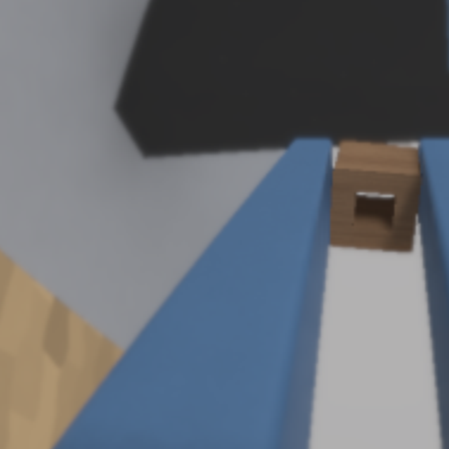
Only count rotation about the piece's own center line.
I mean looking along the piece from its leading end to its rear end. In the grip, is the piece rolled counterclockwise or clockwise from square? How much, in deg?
Counterclockwise, 5°

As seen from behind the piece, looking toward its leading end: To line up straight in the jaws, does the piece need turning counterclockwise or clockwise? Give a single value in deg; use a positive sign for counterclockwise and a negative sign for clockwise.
5

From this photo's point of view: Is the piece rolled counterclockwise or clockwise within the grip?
Clockwise
